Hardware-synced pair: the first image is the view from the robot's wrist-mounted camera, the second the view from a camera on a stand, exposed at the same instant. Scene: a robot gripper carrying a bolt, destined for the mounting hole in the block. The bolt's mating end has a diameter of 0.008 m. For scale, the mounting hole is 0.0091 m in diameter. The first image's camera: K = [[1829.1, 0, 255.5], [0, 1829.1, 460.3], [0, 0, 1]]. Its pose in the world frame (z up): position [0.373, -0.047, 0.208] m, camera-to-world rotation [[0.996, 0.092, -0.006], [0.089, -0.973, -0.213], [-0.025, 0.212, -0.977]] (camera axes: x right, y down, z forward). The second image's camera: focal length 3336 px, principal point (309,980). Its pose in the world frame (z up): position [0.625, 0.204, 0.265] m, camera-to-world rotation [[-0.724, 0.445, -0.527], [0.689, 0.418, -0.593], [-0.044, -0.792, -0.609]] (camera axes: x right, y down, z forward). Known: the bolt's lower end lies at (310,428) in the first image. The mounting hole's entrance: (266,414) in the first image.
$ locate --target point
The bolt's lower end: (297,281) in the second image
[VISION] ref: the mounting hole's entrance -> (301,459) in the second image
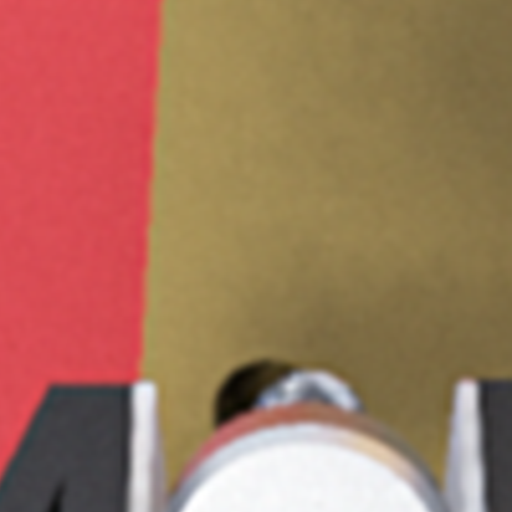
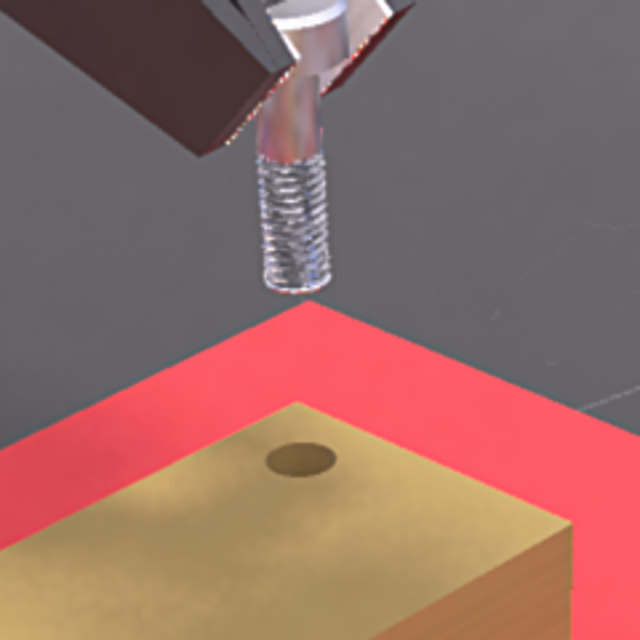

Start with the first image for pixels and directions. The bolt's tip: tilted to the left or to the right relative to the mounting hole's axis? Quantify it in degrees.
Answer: 1° right
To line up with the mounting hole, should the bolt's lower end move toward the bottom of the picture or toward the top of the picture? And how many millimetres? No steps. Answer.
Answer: 4 mm down
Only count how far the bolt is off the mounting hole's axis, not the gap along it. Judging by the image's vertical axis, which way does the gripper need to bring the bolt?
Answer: Down
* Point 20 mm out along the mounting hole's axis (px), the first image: (261,465)
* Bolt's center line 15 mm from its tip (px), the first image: (308,482)
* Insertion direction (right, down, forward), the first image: [0.03, -0.21, 0.98]
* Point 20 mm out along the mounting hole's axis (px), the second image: (293,315)
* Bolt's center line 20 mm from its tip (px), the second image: (288,122)
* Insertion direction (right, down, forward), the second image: [0.04, 0.79, 0.61]
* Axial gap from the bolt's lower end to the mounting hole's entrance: 27 mm
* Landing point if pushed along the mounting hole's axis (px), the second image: (307,480)
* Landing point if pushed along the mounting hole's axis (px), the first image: (309,364)
